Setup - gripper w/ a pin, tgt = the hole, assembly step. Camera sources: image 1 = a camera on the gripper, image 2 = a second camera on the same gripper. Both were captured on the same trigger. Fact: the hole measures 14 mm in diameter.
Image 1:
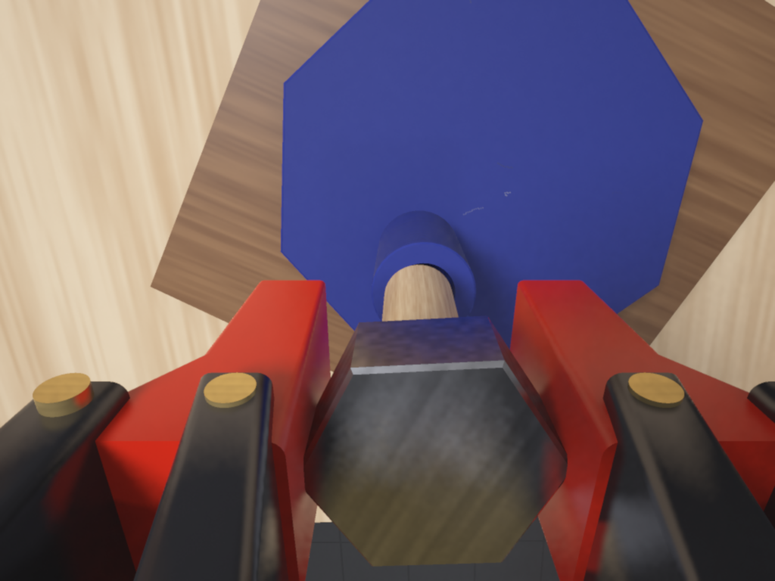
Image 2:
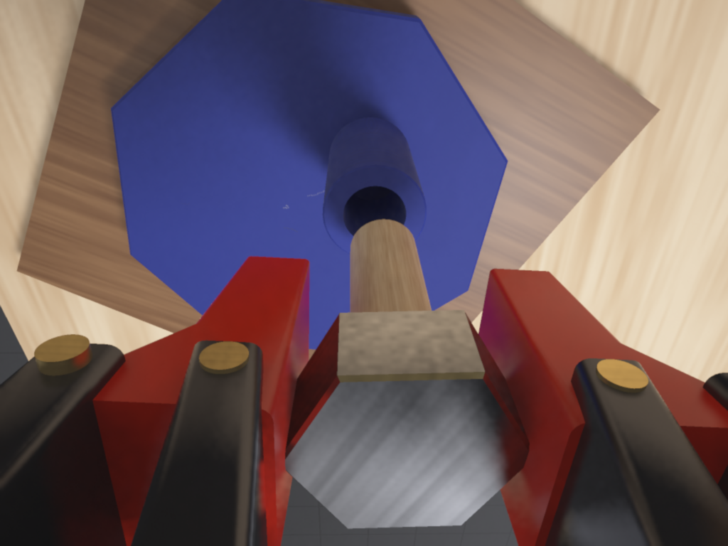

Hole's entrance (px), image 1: (423, 293)
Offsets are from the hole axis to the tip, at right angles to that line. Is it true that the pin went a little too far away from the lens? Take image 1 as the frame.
No
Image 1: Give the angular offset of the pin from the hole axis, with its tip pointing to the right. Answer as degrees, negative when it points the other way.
0
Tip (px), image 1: (418, 297)
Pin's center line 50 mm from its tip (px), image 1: (431, 461)
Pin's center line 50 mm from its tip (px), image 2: (405, 446)
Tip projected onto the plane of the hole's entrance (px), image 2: (380, 227)
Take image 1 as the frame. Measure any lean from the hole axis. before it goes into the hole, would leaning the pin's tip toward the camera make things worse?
yes
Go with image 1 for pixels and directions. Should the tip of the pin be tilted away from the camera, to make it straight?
Yes
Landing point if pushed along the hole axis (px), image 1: (416, 281)
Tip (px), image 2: (383, 249)
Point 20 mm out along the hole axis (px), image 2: (378, 262)
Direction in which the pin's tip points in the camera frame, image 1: [0.03, -0.35, 0.94]
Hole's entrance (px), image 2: (374, 215)
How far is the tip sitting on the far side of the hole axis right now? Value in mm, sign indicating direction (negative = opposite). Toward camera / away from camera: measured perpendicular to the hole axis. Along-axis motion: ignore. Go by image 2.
+3
